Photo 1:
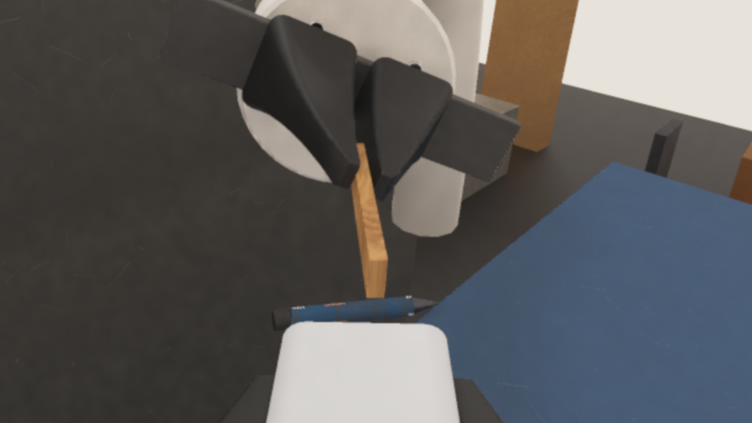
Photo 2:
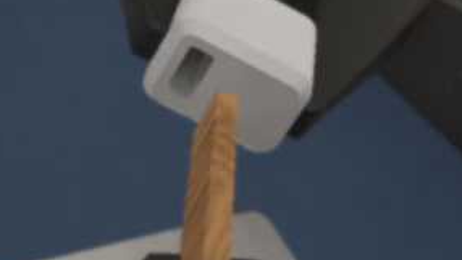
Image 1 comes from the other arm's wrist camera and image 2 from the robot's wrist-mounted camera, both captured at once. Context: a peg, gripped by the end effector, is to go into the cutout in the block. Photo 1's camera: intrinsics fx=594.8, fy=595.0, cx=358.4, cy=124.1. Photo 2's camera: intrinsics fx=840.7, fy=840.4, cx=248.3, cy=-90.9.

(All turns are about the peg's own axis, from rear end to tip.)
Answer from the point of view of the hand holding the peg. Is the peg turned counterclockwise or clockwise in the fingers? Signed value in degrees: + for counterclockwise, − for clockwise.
-21

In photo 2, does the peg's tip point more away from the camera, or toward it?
Away

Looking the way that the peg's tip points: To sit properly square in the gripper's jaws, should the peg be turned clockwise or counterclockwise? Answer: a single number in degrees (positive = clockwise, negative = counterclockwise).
-21

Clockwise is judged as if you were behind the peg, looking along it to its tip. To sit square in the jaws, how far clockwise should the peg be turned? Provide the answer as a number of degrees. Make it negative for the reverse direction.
-21
